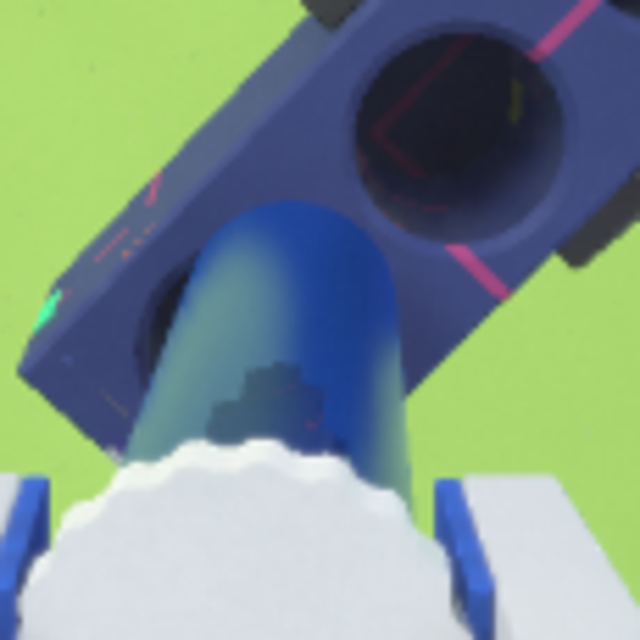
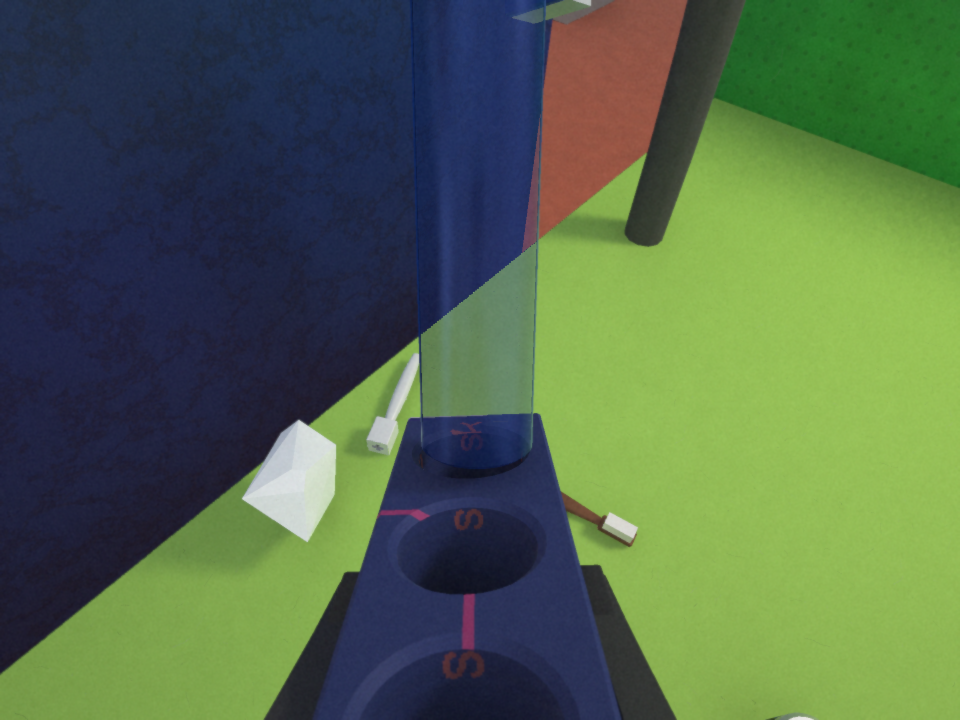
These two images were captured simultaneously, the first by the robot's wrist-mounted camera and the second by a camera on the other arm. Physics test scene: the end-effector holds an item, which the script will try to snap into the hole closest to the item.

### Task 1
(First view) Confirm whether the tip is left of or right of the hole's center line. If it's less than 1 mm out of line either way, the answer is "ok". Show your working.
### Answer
Tip at [291, 302], hole at [250, 353]
Gap along the axis ≈ 4.9 mm
Pushed straight in, it lands at [290, 293]
Its miss has a component of 39.8 px right
Scale that way ≈ 8.35 px/mm
Offset = 39.8 / 8.35 = 4.8 mm
=> right
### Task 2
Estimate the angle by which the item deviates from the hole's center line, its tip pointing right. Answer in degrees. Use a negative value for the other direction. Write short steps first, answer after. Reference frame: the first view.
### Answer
Tip at [291, 302]
50 mm back along its center line: [275, 419]
If it were straight, that would be at [303, 421]
The difference has a component of 27.7 px left
At about 10.68 px/mm, that's 27.7 / 10.68 = 2.6 mm
Its back end leans asin(2.6 / 50) = 3° that way, so its tip points right
=> 3
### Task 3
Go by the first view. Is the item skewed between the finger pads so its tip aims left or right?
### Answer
right
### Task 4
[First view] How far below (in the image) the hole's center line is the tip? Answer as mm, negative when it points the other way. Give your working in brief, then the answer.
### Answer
Tip at [291, 302], hole at [250, 353]
Gap along the axis ≈ 4.9 mm
Pushed straight in, it lands at [290, 293]
Its miss has a component of 60.4 px up in the image
Scale that way ≈ 8.13 px/mm
Offset = 60.4 / 8.13 = 7.4 mm
=> -7.4
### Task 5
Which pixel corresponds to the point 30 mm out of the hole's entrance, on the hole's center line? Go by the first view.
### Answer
[251, 423]
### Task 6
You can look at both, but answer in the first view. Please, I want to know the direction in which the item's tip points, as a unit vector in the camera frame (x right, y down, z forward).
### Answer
[0.06, -0.28, 0.96]
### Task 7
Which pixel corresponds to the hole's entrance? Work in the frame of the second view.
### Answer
[470, 449]
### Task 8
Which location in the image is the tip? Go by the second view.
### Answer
[476, 446]
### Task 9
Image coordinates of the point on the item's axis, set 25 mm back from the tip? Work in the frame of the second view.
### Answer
[477, 335]
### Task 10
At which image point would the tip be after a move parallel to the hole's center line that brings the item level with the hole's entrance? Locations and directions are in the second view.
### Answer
[477, 466]
